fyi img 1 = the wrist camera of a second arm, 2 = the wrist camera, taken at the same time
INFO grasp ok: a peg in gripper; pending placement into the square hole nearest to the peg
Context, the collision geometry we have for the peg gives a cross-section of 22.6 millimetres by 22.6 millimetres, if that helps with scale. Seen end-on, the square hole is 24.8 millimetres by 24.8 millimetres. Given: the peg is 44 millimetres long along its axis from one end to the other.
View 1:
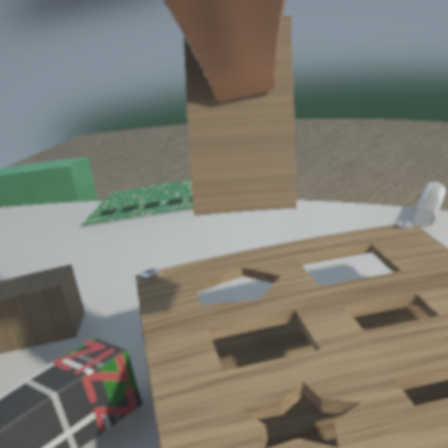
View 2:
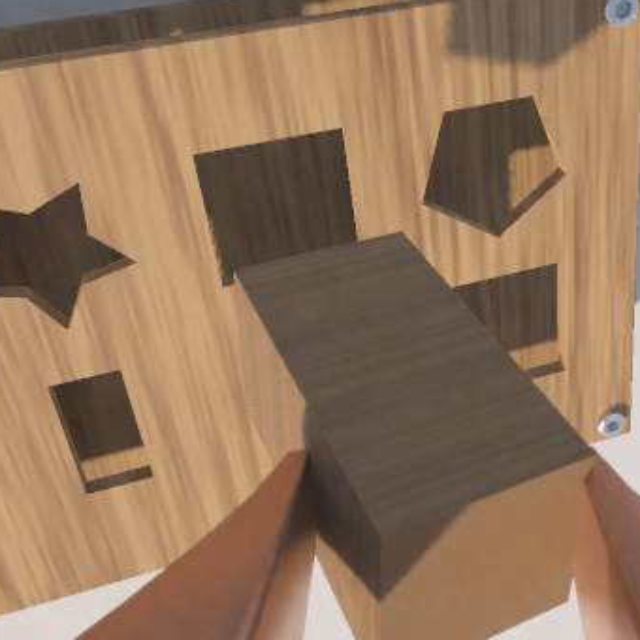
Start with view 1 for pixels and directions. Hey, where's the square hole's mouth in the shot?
[261, 338]

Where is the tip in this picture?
[241, 206]

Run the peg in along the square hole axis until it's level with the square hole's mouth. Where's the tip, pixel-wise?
[260, 338]

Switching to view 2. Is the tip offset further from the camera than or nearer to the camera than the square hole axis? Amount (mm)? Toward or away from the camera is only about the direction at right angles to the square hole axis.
0.2 mm nearer

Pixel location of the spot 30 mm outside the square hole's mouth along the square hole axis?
[315, 298]

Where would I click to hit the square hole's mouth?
[282, 208]

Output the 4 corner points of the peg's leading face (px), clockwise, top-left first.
[233, 270], [401, 231], [398, 362], [246, 408]

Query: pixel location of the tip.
[323, 320]

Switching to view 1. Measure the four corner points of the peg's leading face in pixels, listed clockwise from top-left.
[192, 206], [282, 199], [297, 208], [193, 216]

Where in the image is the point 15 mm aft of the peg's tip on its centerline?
[238, 144]

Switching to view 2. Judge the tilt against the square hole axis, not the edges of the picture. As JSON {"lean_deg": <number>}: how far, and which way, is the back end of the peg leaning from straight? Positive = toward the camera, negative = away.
{"lean_deg": -7.7}

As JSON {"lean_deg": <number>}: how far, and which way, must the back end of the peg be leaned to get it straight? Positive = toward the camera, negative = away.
{"lean_deg": 7.7}

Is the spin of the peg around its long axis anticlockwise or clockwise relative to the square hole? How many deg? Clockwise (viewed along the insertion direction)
5.0° clockwise

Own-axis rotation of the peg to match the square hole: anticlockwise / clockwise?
anticlockwise

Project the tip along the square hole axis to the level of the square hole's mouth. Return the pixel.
[282, 207]
